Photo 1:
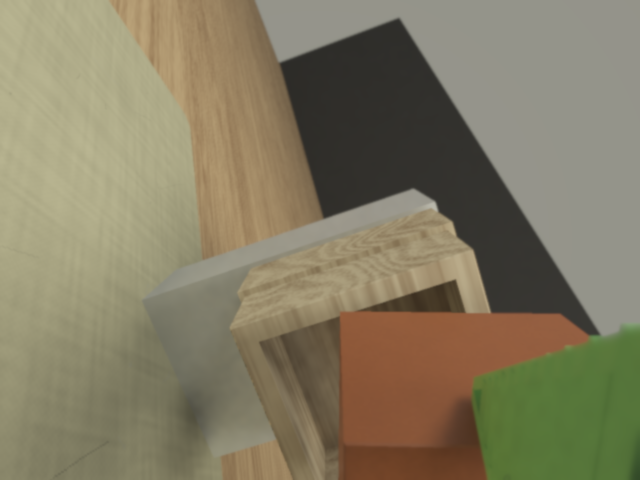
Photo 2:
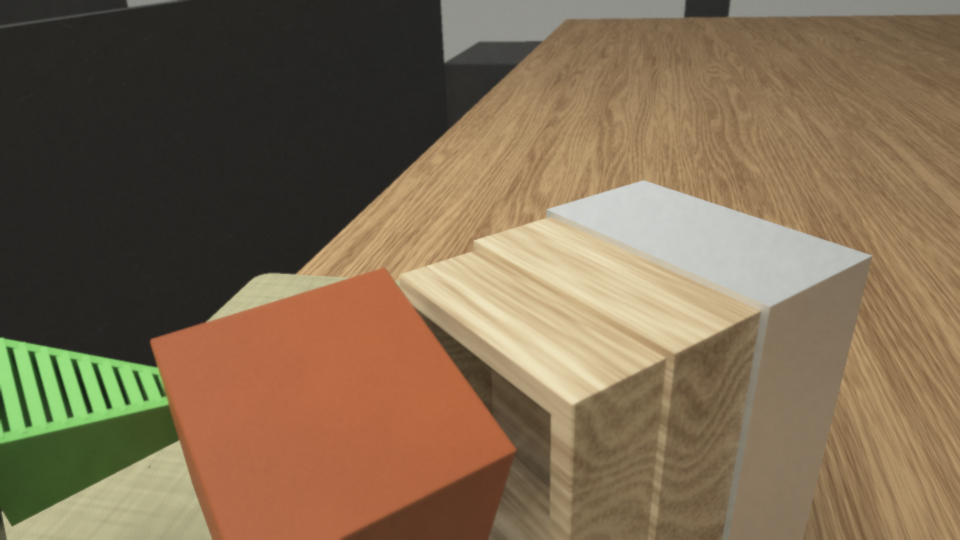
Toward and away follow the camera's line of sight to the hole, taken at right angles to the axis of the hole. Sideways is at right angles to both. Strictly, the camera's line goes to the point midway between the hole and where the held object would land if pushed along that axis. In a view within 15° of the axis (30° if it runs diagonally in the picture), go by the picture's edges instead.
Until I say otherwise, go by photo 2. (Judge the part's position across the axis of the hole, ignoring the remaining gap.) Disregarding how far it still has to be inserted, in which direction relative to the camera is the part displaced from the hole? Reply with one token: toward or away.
toward
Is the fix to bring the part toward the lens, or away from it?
Away from the lens, 9.0 mm.
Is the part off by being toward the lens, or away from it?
Toward the lens, 9.0 mm.
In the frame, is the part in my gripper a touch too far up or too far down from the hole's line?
up
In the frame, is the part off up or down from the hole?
up
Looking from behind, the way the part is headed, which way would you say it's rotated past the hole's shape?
Clockwise.
